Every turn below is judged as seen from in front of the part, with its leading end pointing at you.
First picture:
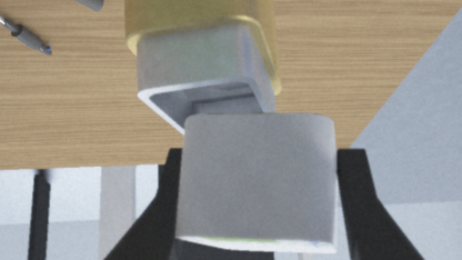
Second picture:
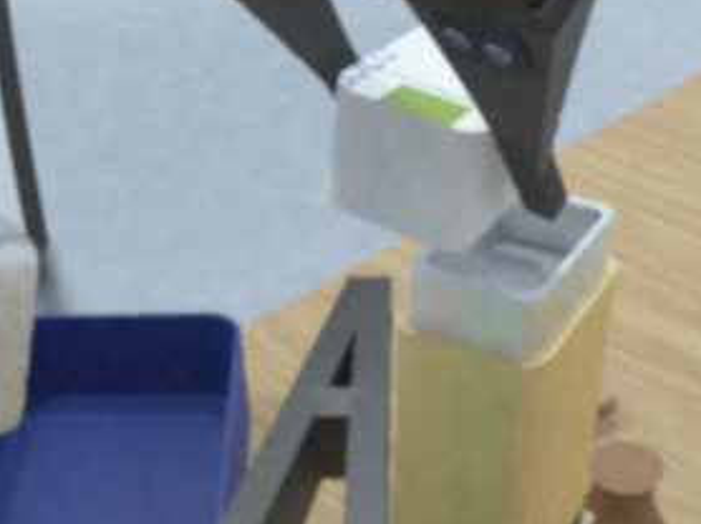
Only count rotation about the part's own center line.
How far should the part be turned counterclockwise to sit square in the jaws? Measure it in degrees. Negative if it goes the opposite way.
9
